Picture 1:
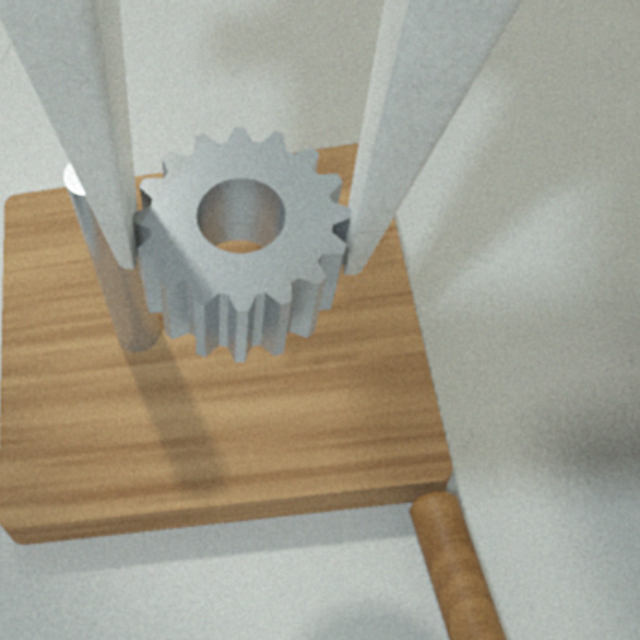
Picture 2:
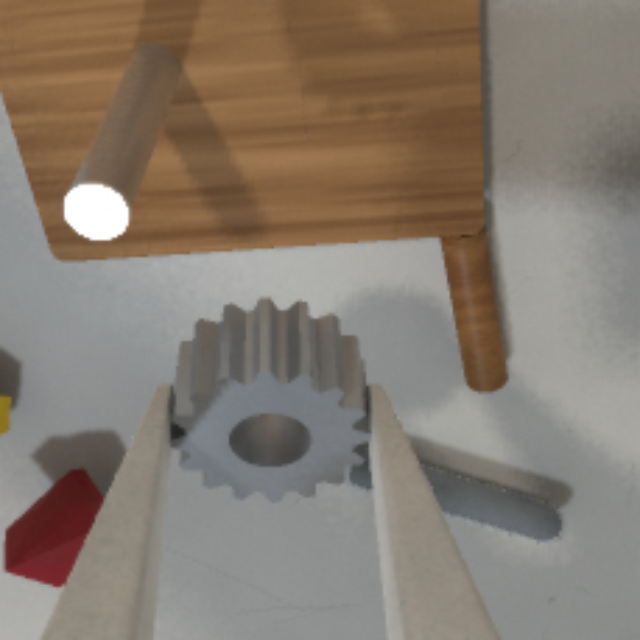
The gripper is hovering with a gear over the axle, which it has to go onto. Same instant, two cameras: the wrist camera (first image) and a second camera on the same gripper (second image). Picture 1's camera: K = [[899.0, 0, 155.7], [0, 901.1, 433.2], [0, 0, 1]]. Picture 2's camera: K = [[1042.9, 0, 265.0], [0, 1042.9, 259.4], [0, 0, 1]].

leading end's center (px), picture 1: [238, 274]
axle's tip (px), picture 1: [92, 172]
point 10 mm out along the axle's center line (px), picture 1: [77, 123]
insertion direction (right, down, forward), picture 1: [0.14, 0.45, 0.88]
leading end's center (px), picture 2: [270, 366]
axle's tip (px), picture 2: [96, 212]
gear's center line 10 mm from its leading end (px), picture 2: [270, 421]
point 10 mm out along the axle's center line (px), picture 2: [78, 255]
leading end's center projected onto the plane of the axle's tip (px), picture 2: [272, 350]
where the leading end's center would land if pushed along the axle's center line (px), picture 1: [240, 289]
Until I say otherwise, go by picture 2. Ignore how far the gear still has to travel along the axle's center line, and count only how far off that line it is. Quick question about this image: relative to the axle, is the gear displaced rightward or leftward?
It's displaced rightward.
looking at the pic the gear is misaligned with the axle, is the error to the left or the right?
to the right
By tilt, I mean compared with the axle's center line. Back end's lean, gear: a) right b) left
a
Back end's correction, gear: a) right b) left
b
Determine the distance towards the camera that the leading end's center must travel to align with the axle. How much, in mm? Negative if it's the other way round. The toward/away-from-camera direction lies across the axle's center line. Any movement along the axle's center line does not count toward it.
15.9
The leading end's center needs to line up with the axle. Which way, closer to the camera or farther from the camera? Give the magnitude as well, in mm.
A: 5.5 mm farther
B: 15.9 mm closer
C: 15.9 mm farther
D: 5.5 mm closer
B
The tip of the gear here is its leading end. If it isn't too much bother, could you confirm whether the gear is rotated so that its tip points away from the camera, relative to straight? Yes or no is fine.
No
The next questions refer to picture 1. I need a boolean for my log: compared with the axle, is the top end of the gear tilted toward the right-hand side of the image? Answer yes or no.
yes
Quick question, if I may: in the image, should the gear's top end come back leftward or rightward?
It should come back 4° leftward.
